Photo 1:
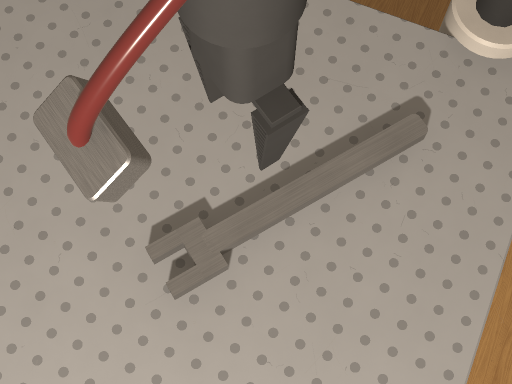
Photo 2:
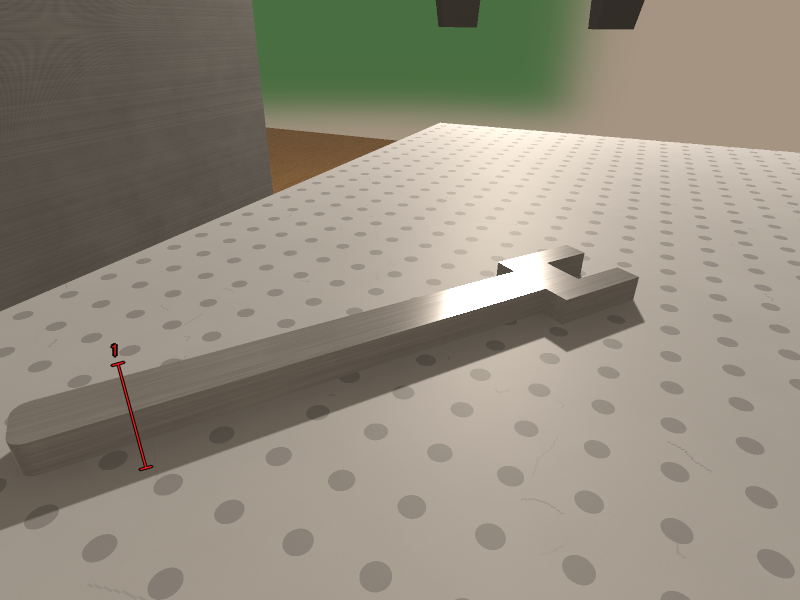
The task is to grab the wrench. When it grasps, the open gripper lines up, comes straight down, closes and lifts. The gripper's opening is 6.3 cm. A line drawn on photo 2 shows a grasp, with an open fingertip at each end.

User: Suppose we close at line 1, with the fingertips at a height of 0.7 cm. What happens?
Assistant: It swings in the fingers, since they grip too far from its center of mass.

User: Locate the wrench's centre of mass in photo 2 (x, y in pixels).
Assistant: (409, 326)
